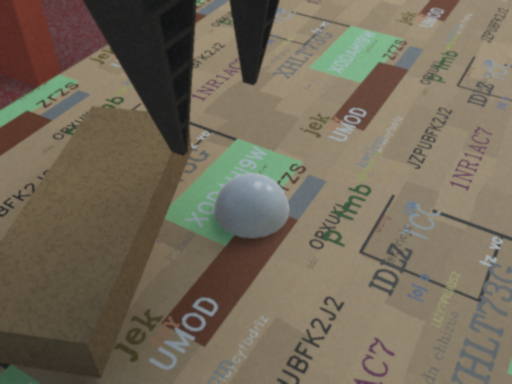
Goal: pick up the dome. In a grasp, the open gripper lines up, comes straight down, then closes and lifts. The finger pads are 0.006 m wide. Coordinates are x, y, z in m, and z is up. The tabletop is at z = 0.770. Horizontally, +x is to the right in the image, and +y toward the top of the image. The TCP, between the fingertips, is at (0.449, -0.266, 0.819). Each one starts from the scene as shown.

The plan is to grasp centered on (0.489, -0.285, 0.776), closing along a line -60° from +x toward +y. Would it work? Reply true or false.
false

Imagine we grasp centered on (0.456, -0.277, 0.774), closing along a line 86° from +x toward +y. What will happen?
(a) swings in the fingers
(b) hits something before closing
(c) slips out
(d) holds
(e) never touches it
d
